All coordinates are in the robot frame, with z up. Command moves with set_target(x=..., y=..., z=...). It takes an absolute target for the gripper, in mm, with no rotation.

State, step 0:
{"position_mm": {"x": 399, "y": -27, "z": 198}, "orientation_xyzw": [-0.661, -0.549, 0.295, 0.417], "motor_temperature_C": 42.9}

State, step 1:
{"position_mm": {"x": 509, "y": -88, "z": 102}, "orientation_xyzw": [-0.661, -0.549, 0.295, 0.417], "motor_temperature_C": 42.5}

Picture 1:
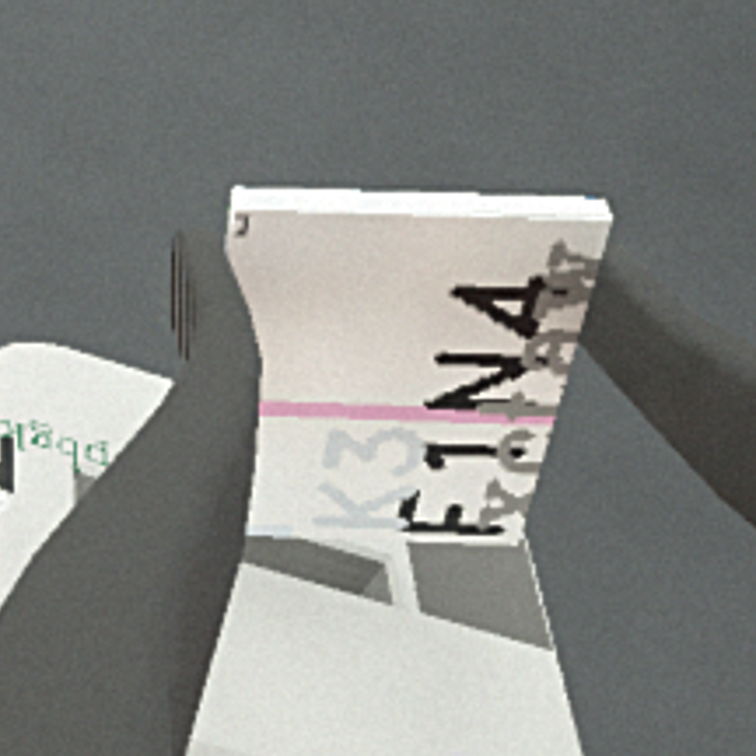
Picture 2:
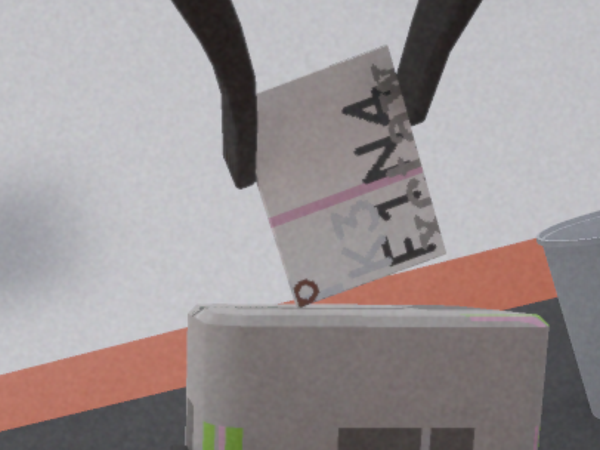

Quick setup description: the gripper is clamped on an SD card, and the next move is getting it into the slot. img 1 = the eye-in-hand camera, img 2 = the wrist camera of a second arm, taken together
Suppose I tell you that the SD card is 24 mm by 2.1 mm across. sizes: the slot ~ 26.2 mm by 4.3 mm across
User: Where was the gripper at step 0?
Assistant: {"x": 399, "y": -27, "z": 198}
